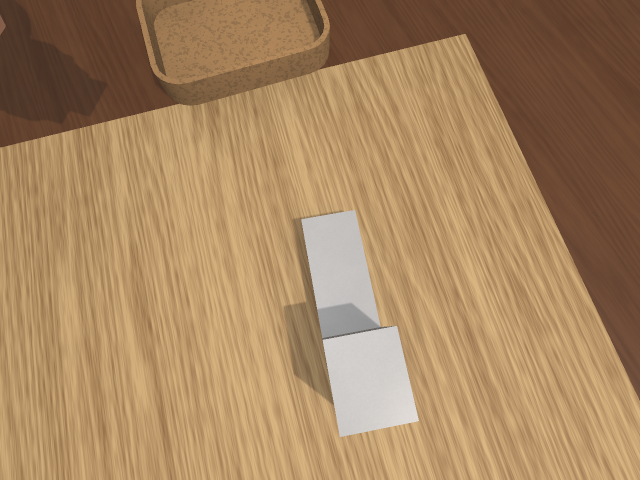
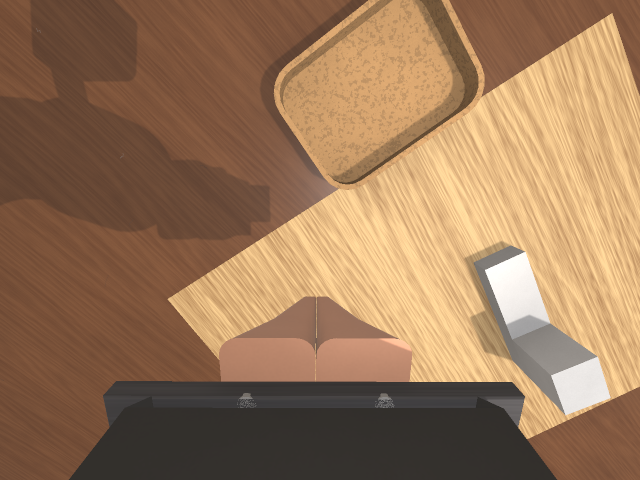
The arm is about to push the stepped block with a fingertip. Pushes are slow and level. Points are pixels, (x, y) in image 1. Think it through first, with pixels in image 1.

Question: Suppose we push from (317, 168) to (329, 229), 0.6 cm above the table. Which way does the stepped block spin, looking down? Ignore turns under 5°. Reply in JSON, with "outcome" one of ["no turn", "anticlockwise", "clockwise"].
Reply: Center of mass: (352, 333)
The line of the push goes through the center of mass.
That leaves almost no lever to turn it.
Answer: {"outcome": "no turn"}
